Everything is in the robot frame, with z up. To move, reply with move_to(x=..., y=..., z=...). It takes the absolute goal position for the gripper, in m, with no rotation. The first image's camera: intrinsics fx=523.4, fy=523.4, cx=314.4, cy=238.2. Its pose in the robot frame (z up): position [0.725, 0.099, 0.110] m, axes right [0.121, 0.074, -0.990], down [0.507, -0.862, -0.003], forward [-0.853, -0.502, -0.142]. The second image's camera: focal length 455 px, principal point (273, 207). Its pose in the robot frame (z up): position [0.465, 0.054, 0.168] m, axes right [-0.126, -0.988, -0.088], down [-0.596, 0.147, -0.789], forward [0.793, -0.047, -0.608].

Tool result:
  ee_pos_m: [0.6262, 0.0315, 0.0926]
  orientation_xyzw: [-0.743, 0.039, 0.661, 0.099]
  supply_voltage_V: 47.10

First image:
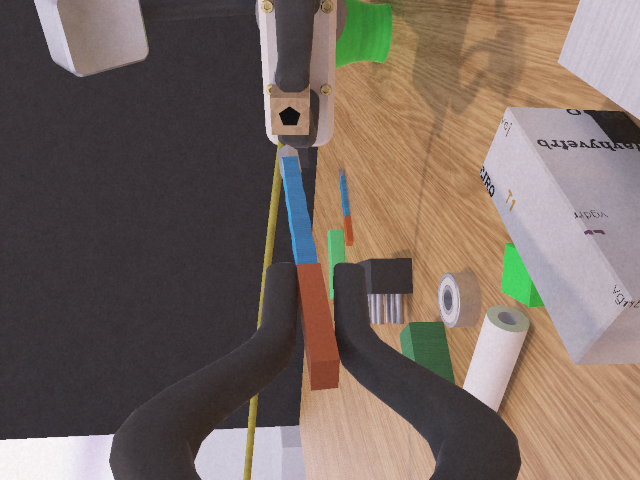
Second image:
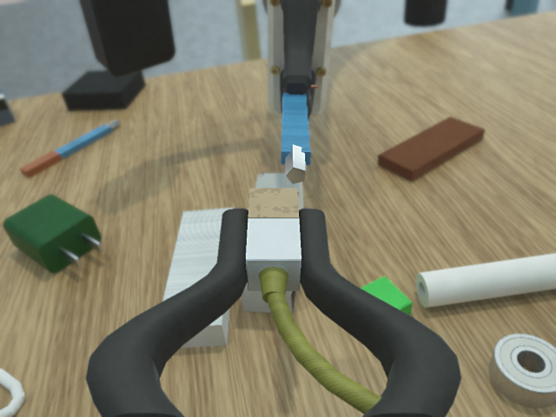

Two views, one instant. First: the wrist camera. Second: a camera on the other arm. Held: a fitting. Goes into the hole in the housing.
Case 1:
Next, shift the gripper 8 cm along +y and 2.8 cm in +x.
move_to(x=0.6542, y=0.1115, z=0.0926)

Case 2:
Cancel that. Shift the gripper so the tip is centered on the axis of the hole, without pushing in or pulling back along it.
move_to(x=0.6271, y=0.0380, z=0.0927)
